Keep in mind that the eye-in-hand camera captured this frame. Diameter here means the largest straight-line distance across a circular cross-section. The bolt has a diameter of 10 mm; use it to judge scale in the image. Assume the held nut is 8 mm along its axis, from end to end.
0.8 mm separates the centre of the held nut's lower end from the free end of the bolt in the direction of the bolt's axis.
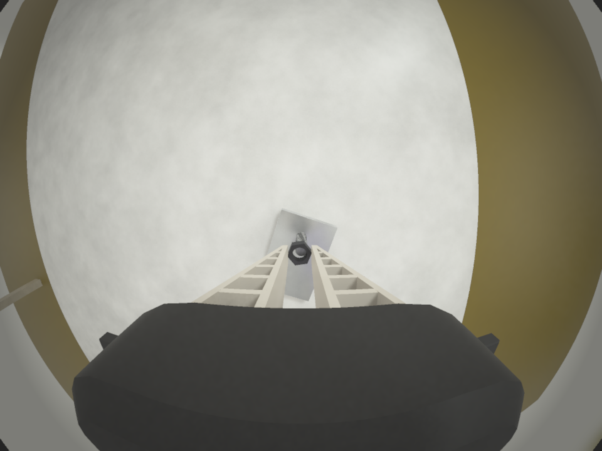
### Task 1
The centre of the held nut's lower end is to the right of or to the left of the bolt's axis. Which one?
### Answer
left
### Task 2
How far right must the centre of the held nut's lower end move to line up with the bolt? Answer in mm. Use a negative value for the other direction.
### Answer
1.5
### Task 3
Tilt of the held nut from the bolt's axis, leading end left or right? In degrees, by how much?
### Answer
1° left
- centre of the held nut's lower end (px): [299, 251]
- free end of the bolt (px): [301, 250]
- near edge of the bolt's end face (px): [301, 244]
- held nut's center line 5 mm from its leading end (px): [299, 253]
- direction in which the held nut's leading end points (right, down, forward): [-0.02, -0.22, 0.98]
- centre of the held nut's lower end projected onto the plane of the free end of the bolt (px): [299, 250]
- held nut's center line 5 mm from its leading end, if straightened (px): [299, 253]
